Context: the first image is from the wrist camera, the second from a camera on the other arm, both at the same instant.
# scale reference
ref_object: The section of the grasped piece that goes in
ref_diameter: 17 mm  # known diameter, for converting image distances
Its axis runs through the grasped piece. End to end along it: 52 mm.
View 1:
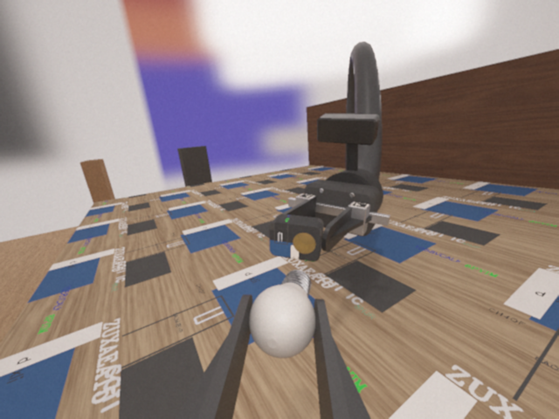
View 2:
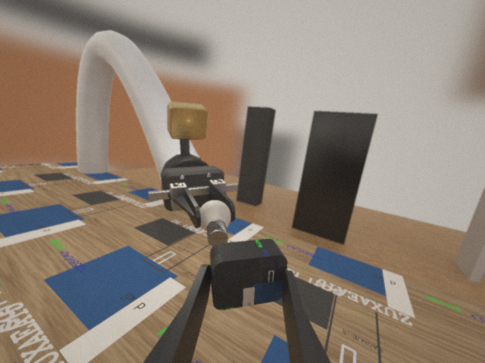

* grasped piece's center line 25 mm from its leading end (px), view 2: (215, 222)

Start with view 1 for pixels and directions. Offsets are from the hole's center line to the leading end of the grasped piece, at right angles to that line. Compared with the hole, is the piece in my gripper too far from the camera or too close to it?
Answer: It's too far from the camera.

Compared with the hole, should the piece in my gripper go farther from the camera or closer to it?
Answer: It should go closer to the camera.
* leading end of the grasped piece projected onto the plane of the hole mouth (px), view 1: (308, 252)
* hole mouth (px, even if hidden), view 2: (230, 263)

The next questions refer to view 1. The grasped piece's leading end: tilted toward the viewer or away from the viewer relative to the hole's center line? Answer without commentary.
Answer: away

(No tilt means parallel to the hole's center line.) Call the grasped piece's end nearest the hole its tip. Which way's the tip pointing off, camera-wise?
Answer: Away from the camera.
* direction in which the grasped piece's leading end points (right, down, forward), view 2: [0.19, 0.35, -0.92]
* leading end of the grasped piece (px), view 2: (218, 239)
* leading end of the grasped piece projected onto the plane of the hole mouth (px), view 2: (225, 273)
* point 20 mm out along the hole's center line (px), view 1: (299, 255)
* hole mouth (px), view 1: (304, 243)
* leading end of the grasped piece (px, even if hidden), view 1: (298, 281)

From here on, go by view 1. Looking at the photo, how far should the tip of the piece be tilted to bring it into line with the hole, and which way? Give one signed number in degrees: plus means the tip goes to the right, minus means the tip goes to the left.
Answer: -2°

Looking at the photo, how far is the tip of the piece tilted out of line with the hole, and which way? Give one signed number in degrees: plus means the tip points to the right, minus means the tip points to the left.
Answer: 2°
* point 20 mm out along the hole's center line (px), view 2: (226, 245)
